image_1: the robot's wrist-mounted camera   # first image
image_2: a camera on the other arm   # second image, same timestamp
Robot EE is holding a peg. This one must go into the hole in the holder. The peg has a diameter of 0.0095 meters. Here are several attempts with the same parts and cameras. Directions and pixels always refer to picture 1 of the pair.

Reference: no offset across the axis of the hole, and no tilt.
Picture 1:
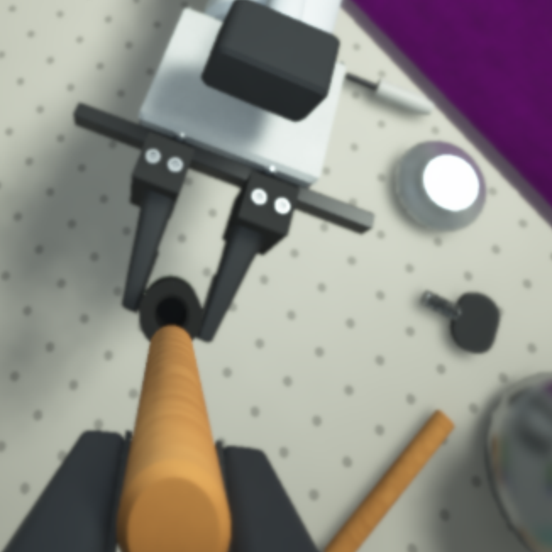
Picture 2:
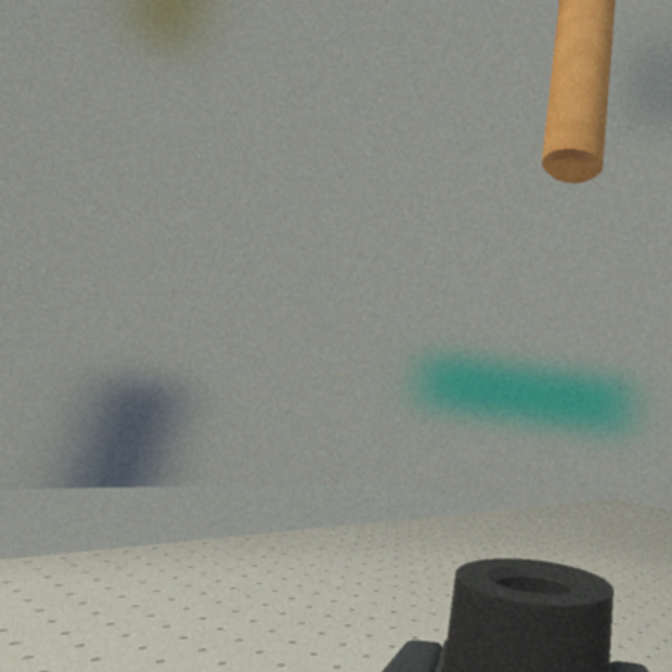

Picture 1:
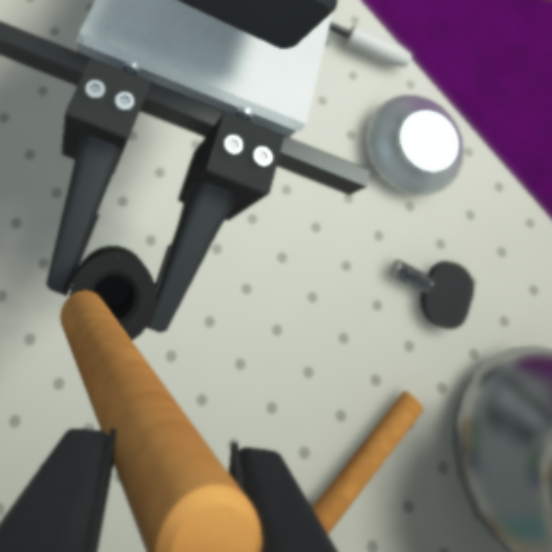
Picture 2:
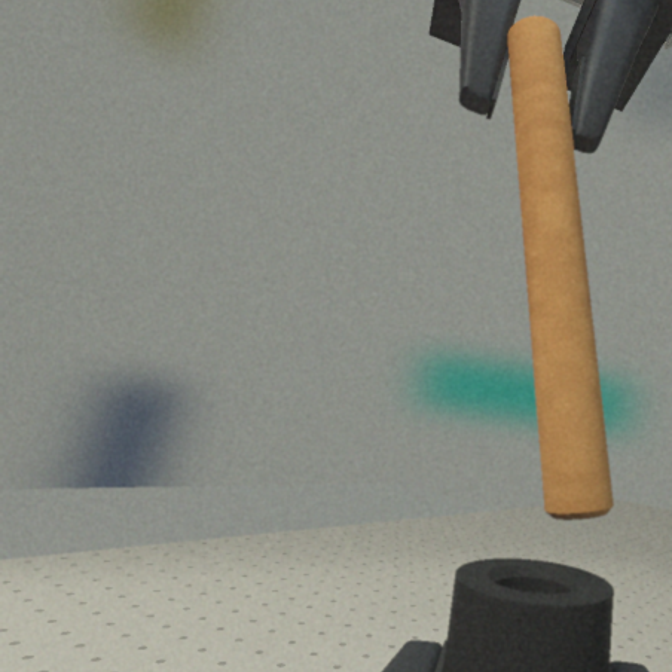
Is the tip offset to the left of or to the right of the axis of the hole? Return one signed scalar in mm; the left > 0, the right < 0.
6.6
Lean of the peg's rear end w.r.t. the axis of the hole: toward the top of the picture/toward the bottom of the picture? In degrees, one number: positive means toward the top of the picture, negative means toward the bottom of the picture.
-4.1
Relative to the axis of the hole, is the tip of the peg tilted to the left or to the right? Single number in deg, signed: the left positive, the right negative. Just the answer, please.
9.5
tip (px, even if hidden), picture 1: [82, 313]
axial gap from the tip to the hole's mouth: 7.4 mm
